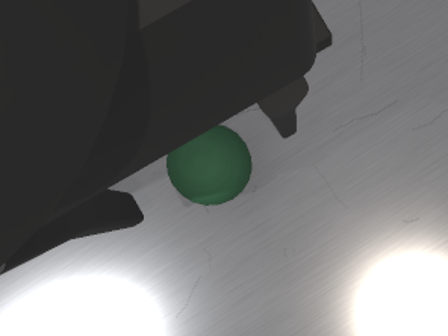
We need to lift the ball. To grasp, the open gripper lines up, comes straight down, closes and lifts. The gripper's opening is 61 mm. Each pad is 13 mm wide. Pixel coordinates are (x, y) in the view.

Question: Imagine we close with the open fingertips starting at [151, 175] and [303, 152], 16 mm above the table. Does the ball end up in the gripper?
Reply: Yes.
